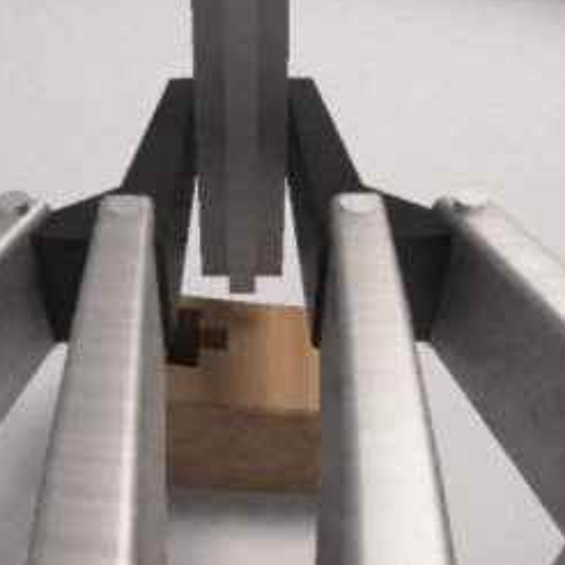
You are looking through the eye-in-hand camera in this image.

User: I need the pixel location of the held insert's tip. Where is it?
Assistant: (241, 268)
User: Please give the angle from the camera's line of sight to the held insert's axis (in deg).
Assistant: 52
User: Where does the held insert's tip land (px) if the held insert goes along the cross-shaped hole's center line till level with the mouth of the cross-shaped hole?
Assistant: (235, 304)
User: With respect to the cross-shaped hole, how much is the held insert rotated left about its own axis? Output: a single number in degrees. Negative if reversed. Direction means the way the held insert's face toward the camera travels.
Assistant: 0
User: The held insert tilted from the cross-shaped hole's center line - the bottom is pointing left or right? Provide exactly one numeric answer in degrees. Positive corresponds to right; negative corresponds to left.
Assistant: 8
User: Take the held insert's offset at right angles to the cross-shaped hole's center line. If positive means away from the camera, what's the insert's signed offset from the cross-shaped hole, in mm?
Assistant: +13.6 mm
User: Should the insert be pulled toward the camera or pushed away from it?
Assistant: pulled
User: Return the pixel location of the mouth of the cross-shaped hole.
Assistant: (185, 335)
